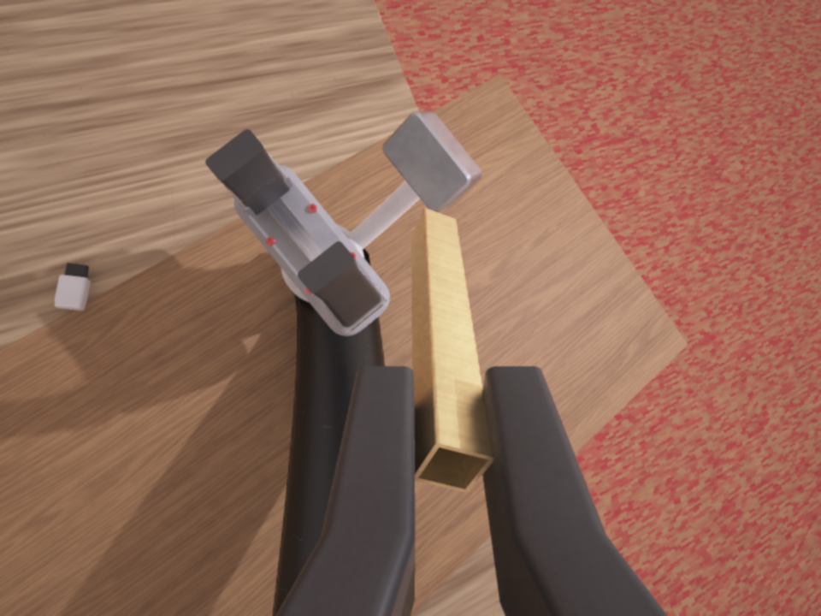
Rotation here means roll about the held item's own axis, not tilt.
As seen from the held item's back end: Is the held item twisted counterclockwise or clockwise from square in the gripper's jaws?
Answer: clockwise
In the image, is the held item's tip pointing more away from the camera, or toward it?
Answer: away
